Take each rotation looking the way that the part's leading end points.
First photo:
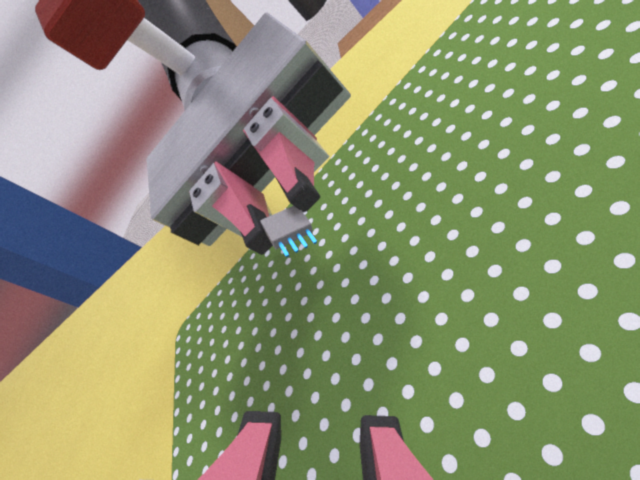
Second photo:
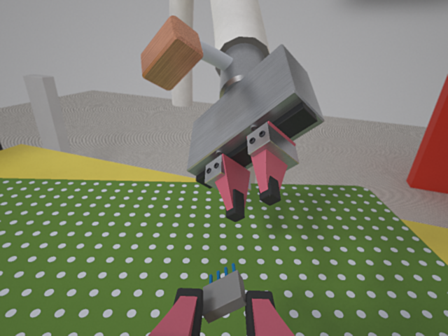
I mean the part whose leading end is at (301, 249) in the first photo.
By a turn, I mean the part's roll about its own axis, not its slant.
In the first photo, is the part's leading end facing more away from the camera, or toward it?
Toward
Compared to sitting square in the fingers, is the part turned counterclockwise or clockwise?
Counterclockwise
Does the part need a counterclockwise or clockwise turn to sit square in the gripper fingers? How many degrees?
Clockwise, 30 degrees
